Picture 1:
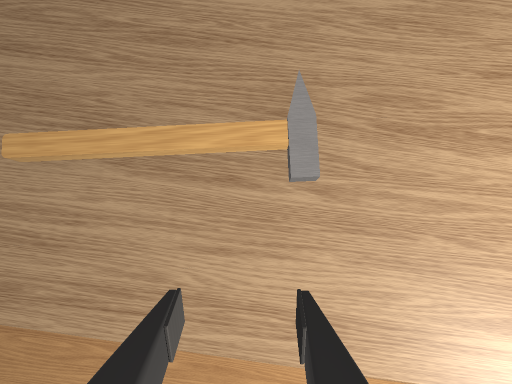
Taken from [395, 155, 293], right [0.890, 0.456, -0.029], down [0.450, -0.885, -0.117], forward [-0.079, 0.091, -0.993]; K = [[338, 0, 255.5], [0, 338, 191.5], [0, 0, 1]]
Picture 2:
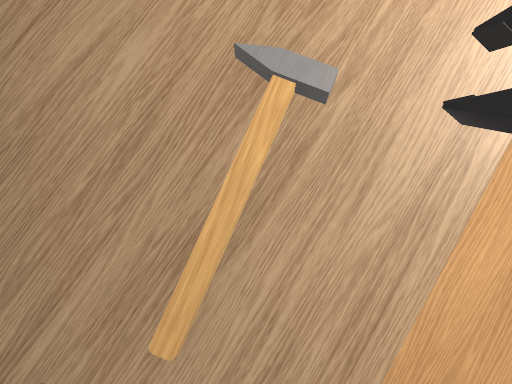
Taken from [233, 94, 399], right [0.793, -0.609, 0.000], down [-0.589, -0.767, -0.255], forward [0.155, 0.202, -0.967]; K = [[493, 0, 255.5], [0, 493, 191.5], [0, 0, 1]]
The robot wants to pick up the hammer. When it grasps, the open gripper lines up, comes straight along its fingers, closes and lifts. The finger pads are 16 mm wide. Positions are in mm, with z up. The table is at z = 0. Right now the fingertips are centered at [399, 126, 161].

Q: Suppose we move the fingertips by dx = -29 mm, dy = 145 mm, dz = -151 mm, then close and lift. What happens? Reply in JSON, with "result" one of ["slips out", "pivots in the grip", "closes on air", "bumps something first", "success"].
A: {"result": "success"}
